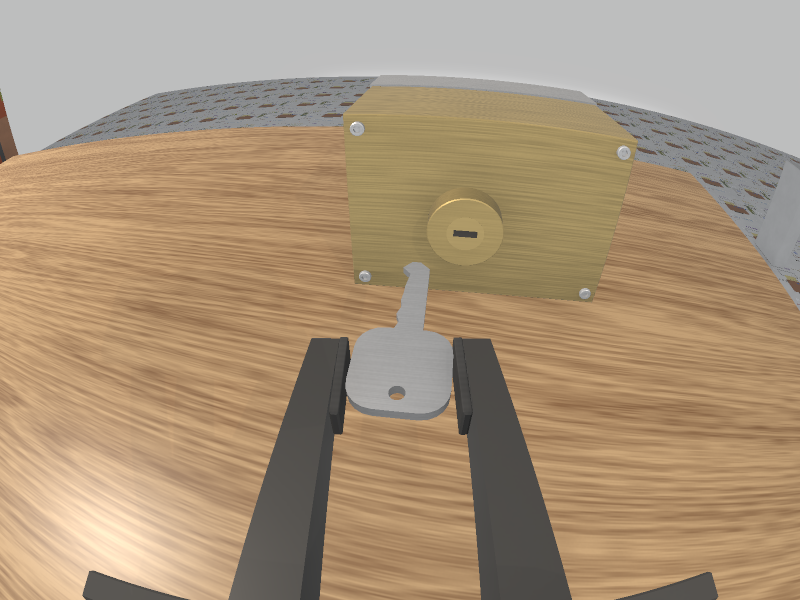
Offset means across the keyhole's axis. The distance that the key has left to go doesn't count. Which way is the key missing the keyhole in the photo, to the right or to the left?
It's missing it to the left.
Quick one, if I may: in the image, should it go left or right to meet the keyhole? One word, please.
right
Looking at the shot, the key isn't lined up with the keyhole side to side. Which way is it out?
Left
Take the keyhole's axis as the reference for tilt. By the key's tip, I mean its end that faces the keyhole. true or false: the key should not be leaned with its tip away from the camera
false
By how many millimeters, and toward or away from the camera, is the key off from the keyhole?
5.9 mm toward the camera.
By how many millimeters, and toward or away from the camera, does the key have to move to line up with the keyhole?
5.9 mm away from the camera.
